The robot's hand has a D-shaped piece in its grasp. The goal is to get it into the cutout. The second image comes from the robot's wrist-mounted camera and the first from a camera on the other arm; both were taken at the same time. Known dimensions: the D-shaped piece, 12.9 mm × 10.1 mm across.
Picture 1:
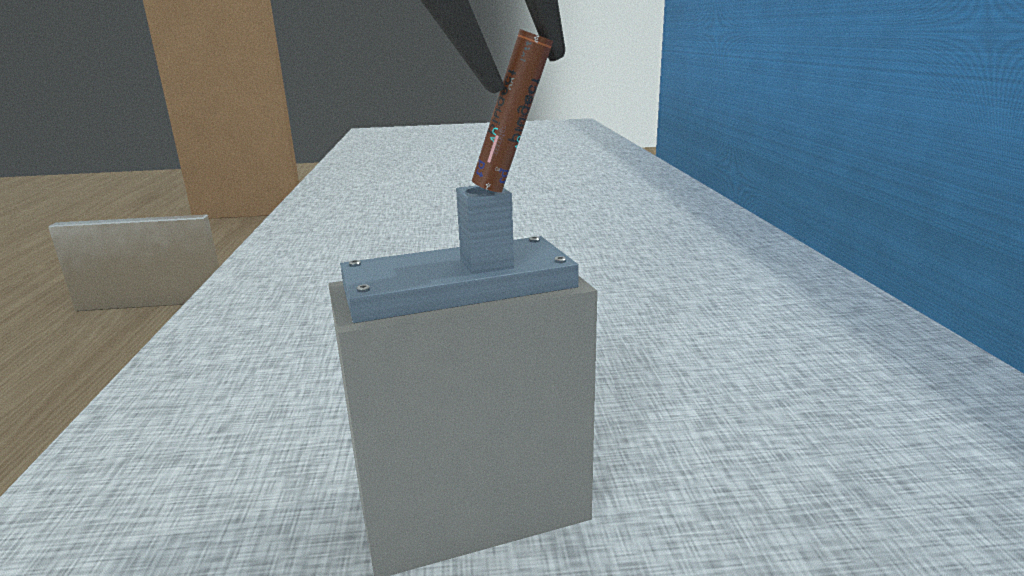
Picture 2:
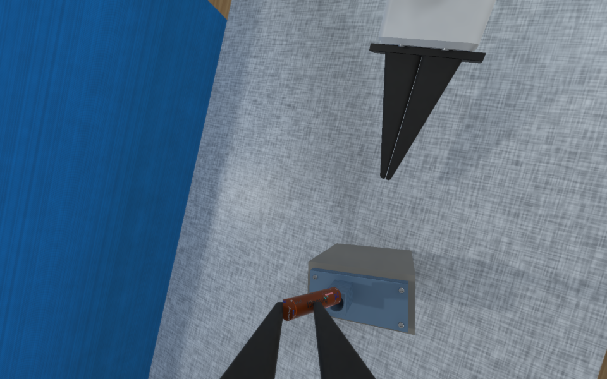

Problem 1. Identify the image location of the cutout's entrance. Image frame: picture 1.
(483, 189)
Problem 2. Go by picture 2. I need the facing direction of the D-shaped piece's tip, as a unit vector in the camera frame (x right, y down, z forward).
[0.66, 0.15, 0.74]
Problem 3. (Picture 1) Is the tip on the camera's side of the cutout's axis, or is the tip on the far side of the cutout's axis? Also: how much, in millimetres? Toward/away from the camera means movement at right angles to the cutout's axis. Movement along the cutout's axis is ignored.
6 mm to the camera's side
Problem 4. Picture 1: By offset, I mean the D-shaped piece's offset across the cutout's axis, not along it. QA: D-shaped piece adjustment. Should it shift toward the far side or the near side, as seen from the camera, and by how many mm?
Far side, 6 mm
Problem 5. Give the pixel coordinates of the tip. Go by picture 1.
(488, 185)
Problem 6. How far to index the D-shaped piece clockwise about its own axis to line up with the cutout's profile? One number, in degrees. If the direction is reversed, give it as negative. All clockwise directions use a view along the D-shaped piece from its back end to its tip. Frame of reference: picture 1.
1
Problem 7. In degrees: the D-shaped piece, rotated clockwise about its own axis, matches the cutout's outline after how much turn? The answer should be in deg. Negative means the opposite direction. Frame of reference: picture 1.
1
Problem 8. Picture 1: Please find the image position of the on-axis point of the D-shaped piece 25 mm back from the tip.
(510, 119)
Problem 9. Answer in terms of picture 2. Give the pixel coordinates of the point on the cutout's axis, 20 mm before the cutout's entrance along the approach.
(328, 313)
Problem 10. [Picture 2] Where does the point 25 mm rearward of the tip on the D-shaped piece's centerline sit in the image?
(314, 301)
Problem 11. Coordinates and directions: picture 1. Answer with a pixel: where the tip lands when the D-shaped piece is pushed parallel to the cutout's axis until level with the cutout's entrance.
(488, 193)
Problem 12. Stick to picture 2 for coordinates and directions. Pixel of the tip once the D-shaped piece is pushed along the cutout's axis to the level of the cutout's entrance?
(335, 294)
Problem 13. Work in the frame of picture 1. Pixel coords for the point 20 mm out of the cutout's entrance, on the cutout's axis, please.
(480, 135)
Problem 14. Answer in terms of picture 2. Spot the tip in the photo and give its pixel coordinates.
(334, 295)
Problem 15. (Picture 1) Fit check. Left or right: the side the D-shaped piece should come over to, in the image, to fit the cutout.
Left
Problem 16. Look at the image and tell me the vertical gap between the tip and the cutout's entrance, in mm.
3
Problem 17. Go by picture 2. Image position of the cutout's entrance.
(335, 302)
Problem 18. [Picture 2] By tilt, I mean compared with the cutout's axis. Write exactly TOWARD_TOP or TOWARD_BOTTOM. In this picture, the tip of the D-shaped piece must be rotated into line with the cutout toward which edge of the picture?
TOWARD_TOP
